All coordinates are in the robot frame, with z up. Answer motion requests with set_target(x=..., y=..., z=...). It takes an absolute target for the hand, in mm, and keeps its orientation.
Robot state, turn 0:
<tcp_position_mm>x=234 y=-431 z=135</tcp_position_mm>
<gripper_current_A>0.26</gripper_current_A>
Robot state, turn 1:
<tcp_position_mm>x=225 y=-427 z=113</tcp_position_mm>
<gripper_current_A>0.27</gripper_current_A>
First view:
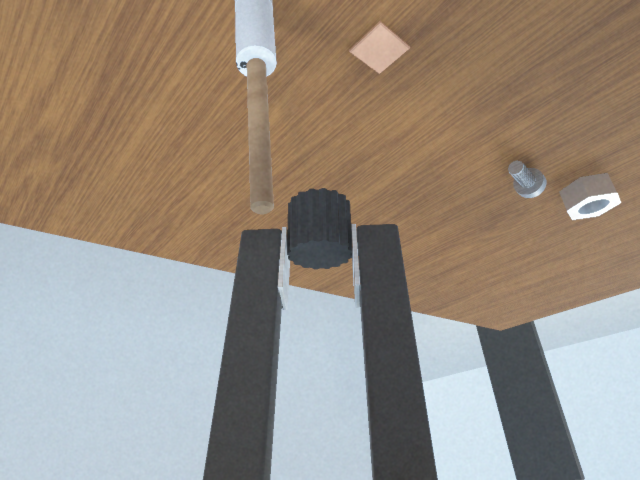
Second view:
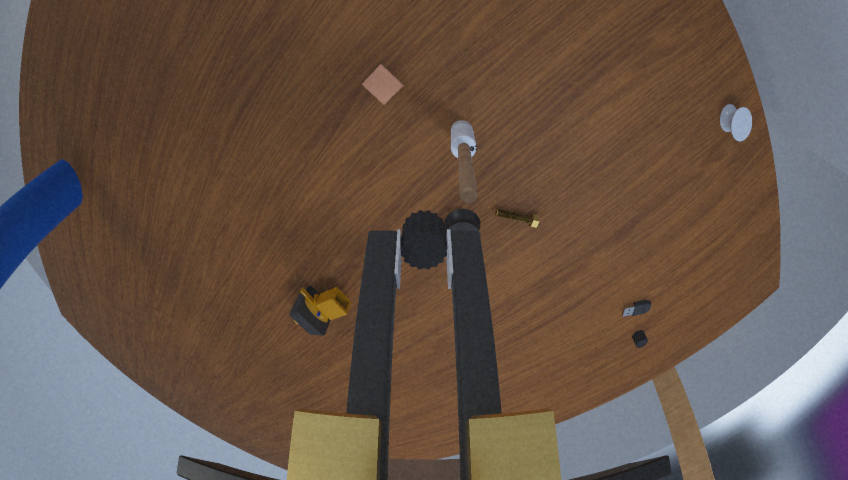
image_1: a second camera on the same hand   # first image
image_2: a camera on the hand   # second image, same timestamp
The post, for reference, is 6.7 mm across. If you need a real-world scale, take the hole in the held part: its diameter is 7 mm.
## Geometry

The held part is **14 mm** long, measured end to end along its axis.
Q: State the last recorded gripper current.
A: 0.27 A
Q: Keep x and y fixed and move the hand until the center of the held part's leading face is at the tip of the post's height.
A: set_target(x=225, y=-427, z=106)
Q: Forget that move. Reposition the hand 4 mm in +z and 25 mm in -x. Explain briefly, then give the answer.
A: Now at x=225 y=-427 z=113
Move by x=-25 y=0 z=4
x: 225 - 25 = 200
y: -427 + 0 = -427
z: 113 + 4 = 117
Answer: set_target(x=200, y=-427, z=117)
